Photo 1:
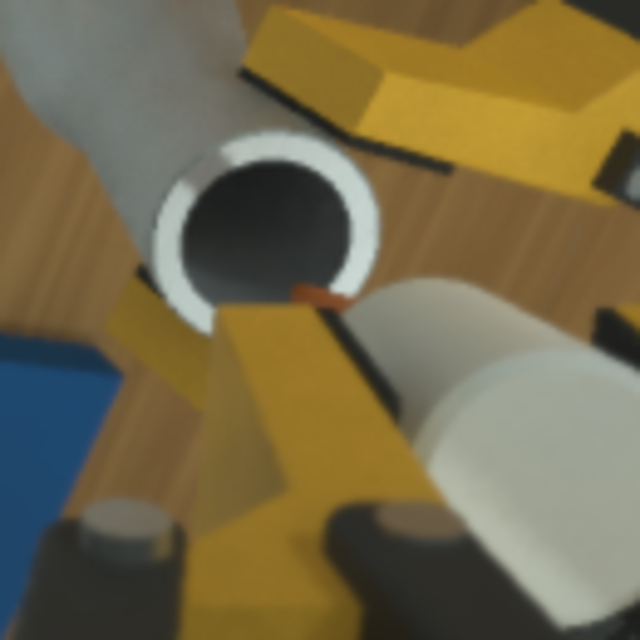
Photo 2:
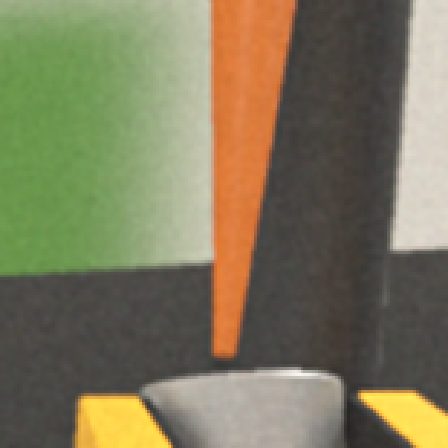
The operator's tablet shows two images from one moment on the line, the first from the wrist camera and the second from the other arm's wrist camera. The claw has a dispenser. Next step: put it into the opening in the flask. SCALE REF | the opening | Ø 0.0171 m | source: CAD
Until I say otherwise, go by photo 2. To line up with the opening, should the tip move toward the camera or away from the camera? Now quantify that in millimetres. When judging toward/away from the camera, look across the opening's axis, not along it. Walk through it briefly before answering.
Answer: Photo 2: tip at (224, 355), opening at (238, 385)
Photo 1: tip at (301, 294), opening at (265, 240)
Let g be the gap along the axis, d the offset away from photo 2's camera, and s the offset to the right in photo 2
s ≈ -1.4 mm
In photo 2 it looks 3.7 mm out along the axis: 0.99 g - 0.13 d = 3.7
In photo 1 it looks 6.4 mm out along the axis: 0.4 g - 0.9 d - 0.19 s = 6.4
Solving: g = 3.0 mm, d = -5.5 mm
Answer: away, 5.5 mm

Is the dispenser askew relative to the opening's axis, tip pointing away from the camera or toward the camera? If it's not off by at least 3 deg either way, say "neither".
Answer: toward

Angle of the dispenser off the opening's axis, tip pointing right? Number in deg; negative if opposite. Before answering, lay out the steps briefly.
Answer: Tip at (224, 355)
30 mm back along its center line: (242, 124)
If it were straight, that would be at (213, 103)
The difference has a component of 28.5 px right
At about 8.82 px/mm, that's 28.5 / 8.82 = 3.2 mm
Its back end leans asin(3.2 / 30) = 6° that way, so its tip points left
Answer: -6

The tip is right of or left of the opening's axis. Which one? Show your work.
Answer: Tip at (224, 355), opening at (238, 385)
Gap along the axis ≈ 2.9 mm
Pushed straight in, it lands at (225, 380)
Its miss has a component of 12.4 px left
Scale that way ≈ 8.95 px/mm
Offset = 12.4 / 8.95 = 1.4 mm
Answer: left

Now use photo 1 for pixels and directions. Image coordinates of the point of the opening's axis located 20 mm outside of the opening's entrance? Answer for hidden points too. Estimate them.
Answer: (316, 312)

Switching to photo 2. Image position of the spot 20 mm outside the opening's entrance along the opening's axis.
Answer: (230, 222)

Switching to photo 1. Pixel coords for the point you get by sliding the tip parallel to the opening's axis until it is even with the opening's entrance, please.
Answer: (294, 284)

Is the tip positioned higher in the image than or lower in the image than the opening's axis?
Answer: lower

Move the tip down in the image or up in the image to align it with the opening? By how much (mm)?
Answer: up, 4.7 mm
